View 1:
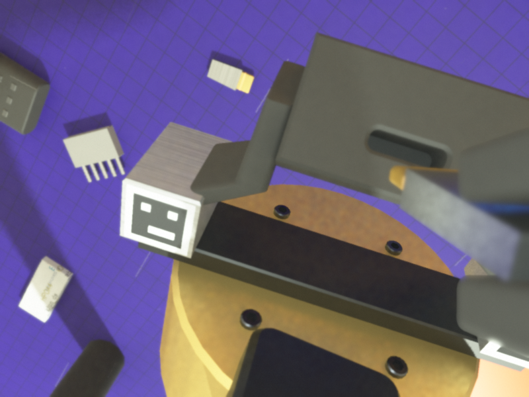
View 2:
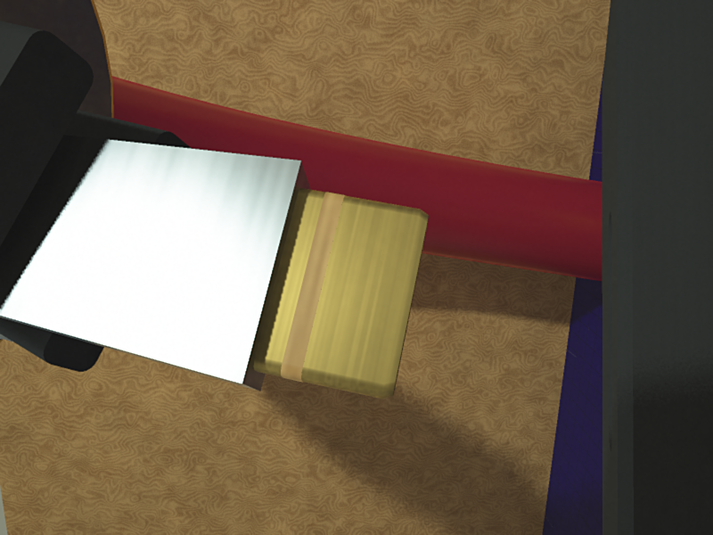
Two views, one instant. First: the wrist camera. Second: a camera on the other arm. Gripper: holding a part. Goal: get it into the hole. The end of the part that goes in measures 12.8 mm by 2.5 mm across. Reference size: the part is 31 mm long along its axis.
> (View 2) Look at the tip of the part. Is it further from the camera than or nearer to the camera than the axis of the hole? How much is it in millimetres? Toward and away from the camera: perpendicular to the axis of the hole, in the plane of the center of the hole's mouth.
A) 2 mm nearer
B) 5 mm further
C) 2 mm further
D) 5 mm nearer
D

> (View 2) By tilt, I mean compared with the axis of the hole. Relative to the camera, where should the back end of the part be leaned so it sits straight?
Away from the camera

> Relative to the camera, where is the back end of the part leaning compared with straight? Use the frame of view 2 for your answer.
Toward the camera

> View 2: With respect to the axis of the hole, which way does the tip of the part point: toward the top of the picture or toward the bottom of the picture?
Down

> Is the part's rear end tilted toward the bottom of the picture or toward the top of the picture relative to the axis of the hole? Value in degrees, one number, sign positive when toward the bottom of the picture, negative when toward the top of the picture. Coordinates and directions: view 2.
-10

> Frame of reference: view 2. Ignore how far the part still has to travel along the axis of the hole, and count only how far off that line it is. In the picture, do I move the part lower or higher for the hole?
Move it lower in the picture.

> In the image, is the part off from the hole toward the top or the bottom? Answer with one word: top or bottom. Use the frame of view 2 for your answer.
top

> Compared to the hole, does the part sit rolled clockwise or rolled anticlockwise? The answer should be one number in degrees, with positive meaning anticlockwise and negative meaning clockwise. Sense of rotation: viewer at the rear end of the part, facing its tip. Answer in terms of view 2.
13
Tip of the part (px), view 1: (430, 176)
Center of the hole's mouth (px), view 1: (408, 149)
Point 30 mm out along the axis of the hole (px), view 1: (486, 122)
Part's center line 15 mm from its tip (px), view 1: (483, 205)
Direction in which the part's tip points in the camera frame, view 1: [-0.07, -0.28, 0.96]
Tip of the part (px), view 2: (411, 303)
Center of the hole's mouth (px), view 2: (610, 329)
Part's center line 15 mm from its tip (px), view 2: (196, 261)
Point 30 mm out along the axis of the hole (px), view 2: (218, 316)
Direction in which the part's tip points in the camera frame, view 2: [0.97, 0.19, -0.12]
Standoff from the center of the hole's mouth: 12 mm
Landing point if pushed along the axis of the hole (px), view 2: (614, 307)
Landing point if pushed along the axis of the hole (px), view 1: (406, 178)

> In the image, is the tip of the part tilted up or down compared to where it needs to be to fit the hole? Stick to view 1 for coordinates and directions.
up

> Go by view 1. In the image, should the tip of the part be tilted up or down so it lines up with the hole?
down
